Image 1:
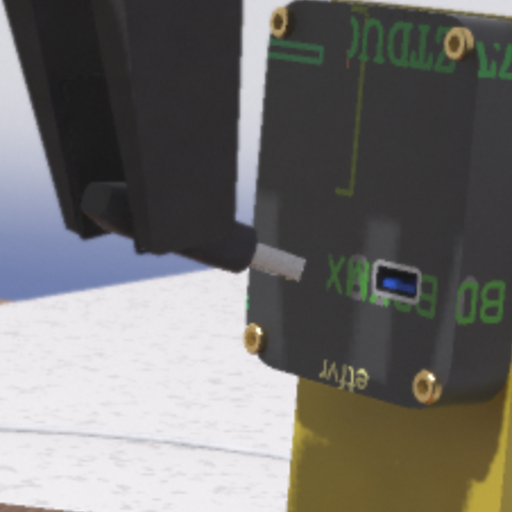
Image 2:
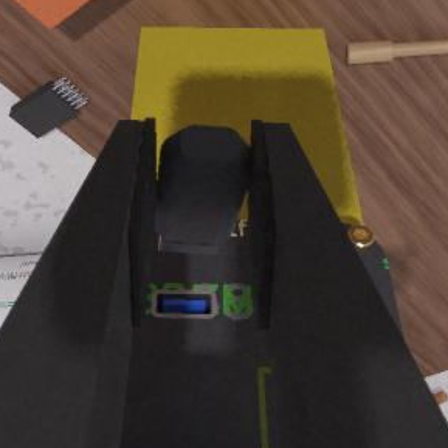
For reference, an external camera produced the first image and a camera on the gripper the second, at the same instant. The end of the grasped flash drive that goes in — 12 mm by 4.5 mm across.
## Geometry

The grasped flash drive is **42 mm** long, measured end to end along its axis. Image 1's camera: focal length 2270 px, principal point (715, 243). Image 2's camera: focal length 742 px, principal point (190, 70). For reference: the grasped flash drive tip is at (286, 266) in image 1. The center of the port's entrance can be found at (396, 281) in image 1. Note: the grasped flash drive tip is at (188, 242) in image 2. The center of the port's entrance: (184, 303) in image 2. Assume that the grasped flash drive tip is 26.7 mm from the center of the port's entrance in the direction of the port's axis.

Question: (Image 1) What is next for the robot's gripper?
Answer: Swing the grasped flash drive's back end 17° toward the bottom of the picture and 2° to the near side, pivoting on its tip. Shift the grasped flash drive 3.4 mm toward the bottom of the picture and 0.6 mm to the near side. Then push it straight in.

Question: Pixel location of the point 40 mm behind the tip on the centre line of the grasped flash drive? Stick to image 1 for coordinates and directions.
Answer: (107, 202)

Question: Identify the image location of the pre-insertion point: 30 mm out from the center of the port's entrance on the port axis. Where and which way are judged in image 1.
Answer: (274, 284)

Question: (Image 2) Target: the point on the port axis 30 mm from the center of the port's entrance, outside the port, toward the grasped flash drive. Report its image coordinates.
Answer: (183, 219)

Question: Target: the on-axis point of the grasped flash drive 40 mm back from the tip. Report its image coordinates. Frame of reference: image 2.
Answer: (208, 149)

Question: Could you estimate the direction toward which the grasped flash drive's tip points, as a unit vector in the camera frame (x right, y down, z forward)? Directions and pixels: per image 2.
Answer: [-0.08, 0.56, 0.83]

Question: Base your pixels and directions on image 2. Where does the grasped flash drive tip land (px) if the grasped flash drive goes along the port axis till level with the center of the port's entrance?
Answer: (188, 316)

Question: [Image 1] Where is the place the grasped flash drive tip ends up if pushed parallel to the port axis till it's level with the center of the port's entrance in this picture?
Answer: (394, 264)

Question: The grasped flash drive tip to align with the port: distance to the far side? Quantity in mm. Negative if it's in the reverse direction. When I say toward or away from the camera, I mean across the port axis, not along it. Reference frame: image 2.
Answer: +3.3

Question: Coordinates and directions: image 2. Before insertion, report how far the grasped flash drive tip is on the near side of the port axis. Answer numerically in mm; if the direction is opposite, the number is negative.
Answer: +3.3
